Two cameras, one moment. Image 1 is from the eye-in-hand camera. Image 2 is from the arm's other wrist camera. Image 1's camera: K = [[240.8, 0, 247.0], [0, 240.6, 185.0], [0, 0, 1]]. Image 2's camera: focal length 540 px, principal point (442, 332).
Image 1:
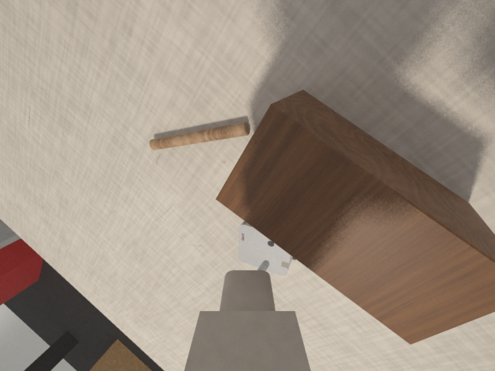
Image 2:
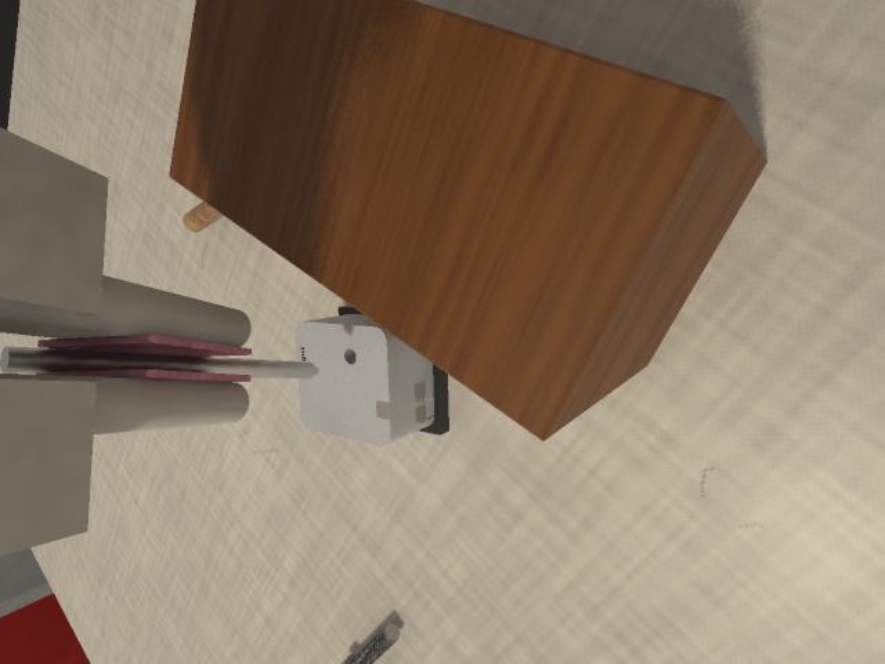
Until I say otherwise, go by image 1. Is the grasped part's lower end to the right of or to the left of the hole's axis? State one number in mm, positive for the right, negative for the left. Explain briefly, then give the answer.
Tip at (267, 261), hole at (270, 243)
Gap along the axis ≈ 14.1 mm
Pushed straight in, it lands at (274, 245)
Its miss has a component of 4.3 px to the right
Scale that way ≈ 1.65 px/mm
Offset = 4.3 / 1.65 = 2.6 mm
Answer: 2.6
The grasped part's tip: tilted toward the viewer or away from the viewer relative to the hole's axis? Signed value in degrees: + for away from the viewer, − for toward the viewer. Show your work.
Tip at (267, 261)
10 mm back along its center line: (261, 270)
If it were straight, that would be at (261, 274)
The difference has a component of 2.6 px toward the viewer
At about 1.29 px/mm, that's 2.6 / 1.29 = 2.0 mm
Its tail end leans asin(2.0 / 10) = 12° that way, so its tip points away from the viewer
Answer: 12
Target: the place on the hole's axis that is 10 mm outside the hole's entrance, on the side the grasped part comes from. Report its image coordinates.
(265, 254)
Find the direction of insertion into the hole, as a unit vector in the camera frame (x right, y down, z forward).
[0.38, -0.41, 0.83]
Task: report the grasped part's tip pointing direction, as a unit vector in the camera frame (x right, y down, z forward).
[0.40, -0.20, 0.89]
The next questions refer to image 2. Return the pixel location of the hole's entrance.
(350, 356)
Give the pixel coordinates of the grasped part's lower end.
(316, 370)
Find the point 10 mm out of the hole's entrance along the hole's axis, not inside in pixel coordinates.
(322, 363)
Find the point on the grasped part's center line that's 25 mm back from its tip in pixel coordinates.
(221, 367)
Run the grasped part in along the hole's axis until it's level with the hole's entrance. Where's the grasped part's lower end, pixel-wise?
(357, 360)
